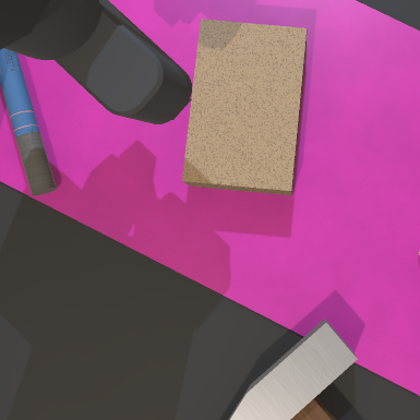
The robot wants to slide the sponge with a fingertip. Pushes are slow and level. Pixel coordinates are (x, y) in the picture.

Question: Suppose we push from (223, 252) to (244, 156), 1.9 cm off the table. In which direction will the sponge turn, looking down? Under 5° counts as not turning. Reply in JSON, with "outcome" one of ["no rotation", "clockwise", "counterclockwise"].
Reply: {"outcome": "no rotation"}
